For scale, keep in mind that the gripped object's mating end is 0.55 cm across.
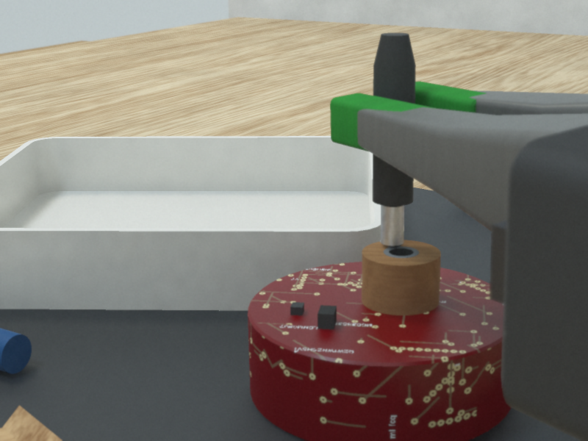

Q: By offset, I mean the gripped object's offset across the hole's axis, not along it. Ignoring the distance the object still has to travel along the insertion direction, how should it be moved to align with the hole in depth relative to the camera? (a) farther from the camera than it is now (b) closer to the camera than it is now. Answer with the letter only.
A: b

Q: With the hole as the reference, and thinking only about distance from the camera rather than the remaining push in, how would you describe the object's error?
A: Further from the camera than the target

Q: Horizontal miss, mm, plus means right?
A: -2.1 mm
